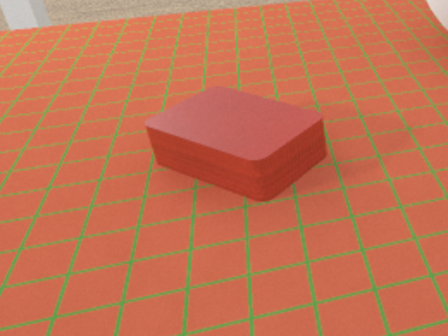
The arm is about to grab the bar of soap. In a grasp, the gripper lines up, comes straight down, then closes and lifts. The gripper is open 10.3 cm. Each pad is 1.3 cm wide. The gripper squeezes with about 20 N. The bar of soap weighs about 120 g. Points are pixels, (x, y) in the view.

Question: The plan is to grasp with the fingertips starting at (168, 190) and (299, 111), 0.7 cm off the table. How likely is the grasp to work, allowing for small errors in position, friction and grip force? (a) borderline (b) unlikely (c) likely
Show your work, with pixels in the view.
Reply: Way in: clear.
The fingers overlap it by 2.0 cm from their tips.
Width at the pads: 5.9 cm
Once gripped, the pads press on it head-on.
Weight: about 120 g
Center of mass: (238, 138), 0.1 cm horizontally from the middle of where it's gripped
The pads can hold that.
Answer: c
